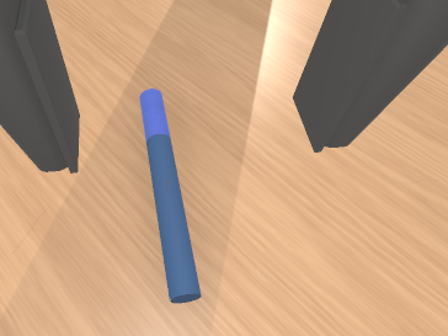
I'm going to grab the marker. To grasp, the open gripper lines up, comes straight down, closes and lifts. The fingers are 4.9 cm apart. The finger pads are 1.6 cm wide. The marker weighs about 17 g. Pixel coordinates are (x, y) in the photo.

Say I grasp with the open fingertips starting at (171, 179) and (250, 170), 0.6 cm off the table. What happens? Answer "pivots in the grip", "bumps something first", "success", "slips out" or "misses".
bumps something first
